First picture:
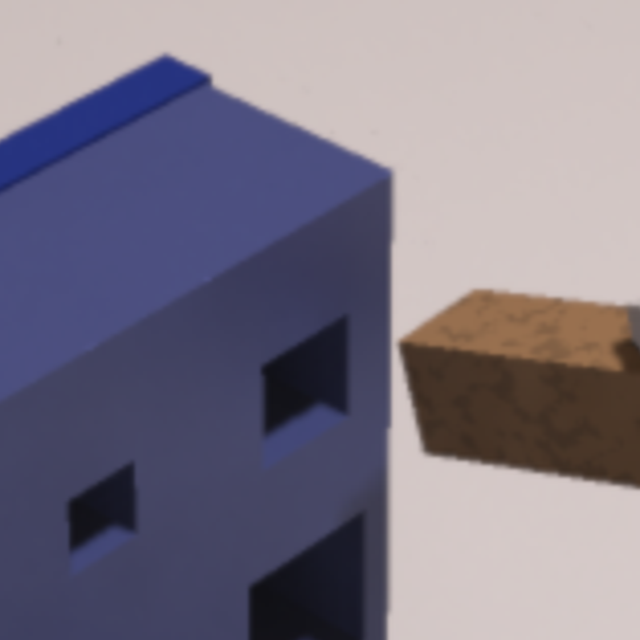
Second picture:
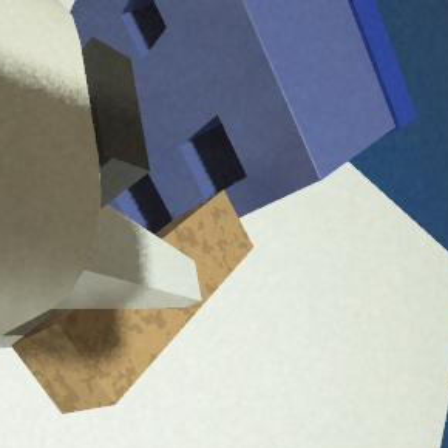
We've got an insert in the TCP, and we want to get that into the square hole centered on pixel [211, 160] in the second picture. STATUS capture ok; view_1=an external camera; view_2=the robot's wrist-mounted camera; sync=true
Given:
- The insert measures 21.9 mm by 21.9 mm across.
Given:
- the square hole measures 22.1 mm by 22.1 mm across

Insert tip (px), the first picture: (449, 371)
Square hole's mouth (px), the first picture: (306, 391)
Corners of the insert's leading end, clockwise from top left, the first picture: (396, 341), (475, 288), (500, 399), (423, 454)
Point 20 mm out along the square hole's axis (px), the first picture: (392, 436)
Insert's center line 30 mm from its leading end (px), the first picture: (584, 389)
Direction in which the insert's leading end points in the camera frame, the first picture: [-0.73, -0.12, 0.67]
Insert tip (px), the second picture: (212, 232)
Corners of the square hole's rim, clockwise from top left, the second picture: (178, 146), (217, 114), (247, 176), (206, 200)
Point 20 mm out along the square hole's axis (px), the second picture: (173, 183)
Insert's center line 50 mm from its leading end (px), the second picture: (140, 299)
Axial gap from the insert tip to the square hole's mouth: 14.4 mm
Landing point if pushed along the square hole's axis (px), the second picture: (238, 215)
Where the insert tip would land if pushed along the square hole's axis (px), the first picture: (388, 340)
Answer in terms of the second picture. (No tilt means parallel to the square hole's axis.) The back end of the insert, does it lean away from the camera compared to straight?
No
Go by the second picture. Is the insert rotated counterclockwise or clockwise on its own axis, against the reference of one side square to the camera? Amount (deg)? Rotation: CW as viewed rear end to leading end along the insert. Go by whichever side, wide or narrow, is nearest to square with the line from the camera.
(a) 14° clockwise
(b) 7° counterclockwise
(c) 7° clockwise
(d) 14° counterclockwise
a
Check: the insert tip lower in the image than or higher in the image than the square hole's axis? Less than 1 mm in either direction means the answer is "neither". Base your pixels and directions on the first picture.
Higher
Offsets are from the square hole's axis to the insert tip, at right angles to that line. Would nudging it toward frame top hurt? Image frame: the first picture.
Yes
